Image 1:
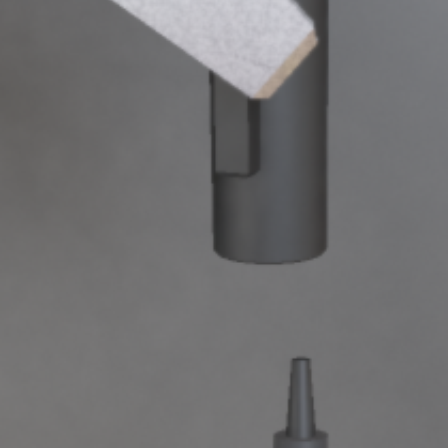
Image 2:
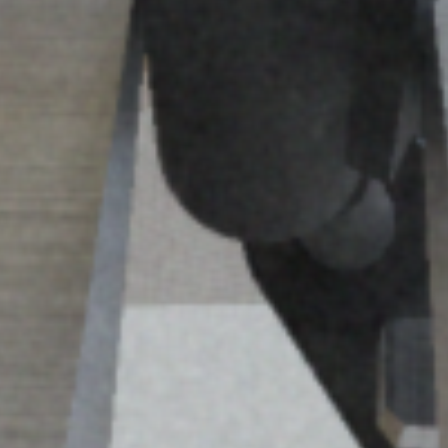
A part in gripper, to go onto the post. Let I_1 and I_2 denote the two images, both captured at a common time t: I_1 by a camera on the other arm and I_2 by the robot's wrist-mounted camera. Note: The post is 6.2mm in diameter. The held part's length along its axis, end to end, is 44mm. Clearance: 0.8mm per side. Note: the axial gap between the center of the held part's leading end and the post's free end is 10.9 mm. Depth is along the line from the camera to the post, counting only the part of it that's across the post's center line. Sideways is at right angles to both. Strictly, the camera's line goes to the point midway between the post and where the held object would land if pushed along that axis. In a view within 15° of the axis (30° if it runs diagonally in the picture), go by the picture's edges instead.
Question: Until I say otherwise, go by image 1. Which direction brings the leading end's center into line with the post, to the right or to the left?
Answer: right
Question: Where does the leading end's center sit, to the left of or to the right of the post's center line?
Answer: left
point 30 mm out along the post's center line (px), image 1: (300, 55)
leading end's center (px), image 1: (270, 250)
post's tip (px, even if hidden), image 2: (307, 138)
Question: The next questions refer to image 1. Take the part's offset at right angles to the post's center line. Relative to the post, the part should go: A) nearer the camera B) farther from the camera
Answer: A
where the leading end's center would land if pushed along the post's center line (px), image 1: (270, 357)
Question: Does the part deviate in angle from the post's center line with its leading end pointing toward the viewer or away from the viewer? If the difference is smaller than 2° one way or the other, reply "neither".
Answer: away
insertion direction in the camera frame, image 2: [0.13, 0.46, 0.88]
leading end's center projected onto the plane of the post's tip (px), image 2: (288, 191)
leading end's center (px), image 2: (261, 139)
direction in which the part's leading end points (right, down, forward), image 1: [0.00, 0.95, 0.32]
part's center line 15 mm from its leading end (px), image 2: (261, 56)
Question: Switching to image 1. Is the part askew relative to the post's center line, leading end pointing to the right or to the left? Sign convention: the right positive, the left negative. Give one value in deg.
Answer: 0
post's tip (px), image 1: (300, 359)
